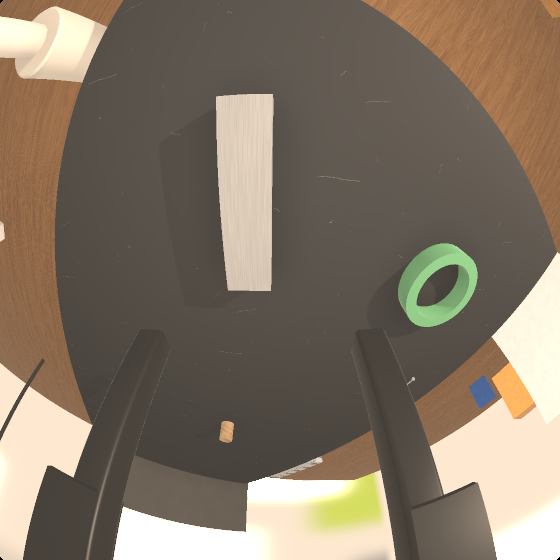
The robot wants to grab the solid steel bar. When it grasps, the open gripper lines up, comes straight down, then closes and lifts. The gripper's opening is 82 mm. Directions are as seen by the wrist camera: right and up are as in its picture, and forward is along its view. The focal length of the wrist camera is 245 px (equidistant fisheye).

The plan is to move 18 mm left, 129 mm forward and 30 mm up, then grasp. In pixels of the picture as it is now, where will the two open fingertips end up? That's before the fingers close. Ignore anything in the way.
(209, 277) and (294, 276)

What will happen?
It swings in the fingers, since they grip too far from its center of mass.

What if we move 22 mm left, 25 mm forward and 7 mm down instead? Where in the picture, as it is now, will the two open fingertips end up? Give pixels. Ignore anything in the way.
(153, 339) and (298, 343)

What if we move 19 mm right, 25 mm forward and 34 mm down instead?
(224, 389) and (368, 385)

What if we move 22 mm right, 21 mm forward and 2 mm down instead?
(224, 338) and (380, 333)

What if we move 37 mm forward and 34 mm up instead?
(193, 269) and (335, 267)

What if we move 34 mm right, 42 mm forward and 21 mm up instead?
(252, 291) and (386, 288)

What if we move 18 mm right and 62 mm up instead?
(205, 201) and (388, 202)

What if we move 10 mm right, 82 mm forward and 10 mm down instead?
(227, 329) and (334, 327)

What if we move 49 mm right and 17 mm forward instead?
(276, 336) and (425, 327)
